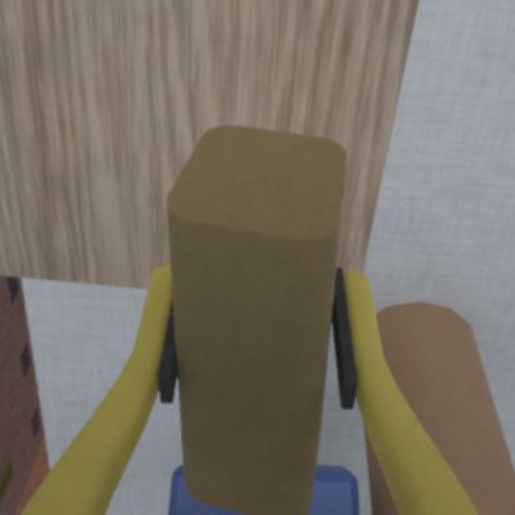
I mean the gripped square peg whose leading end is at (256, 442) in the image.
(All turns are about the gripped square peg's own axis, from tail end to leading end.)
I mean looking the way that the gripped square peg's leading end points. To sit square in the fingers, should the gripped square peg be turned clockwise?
no

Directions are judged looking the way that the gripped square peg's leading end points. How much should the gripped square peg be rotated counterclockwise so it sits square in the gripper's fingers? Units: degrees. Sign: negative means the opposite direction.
12

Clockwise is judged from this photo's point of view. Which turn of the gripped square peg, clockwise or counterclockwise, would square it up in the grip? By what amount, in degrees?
counterclockwise, 12 degrees
